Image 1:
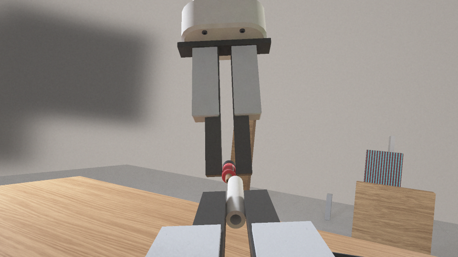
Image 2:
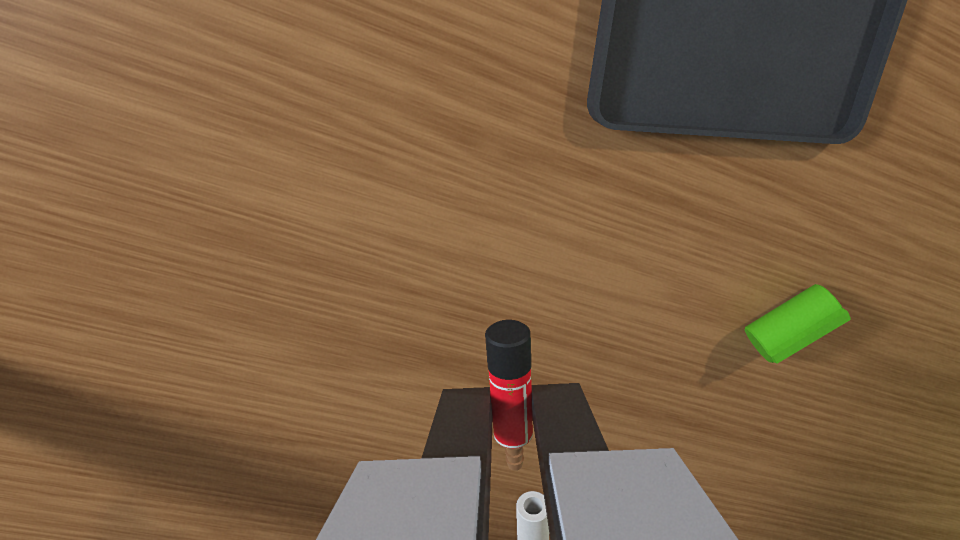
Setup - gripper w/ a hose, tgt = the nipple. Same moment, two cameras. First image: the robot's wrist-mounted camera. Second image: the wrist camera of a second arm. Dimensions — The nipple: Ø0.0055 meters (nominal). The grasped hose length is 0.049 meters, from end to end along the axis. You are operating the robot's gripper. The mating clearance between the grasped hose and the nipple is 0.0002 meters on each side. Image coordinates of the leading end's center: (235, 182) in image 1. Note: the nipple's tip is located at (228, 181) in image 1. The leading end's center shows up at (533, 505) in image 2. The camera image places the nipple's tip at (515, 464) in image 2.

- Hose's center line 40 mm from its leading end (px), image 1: (235, 211)

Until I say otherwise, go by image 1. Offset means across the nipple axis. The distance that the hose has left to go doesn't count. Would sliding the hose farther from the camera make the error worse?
No

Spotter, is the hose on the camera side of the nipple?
Yes
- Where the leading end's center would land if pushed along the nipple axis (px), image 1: (235, 176)
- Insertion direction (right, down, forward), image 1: [0.01, -0.09, 1.00]
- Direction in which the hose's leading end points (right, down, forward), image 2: [-0.05, -0.80, -0.59]
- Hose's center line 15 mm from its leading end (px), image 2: (533, 531)
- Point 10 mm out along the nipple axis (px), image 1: (228, 185)
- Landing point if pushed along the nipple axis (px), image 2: (532, 472)
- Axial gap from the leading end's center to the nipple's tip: 1.48 cm
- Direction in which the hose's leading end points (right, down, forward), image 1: [0.02, -0.20, 0.98]
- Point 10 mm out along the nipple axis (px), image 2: (516, 487)

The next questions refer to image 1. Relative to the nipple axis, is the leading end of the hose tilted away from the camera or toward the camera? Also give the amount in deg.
Toward, 6 deg

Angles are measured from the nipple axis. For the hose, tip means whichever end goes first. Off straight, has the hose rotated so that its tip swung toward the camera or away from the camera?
Toward the camera
